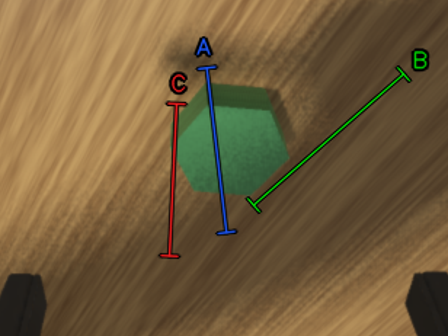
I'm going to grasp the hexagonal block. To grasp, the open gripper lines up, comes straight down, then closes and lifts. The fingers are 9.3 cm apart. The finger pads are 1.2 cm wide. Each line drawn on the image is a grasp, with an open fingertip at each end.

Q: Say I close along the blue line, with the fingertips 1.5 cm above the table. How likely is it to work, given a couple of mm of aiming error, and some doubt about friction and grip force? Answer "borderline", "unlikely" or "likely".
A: likely
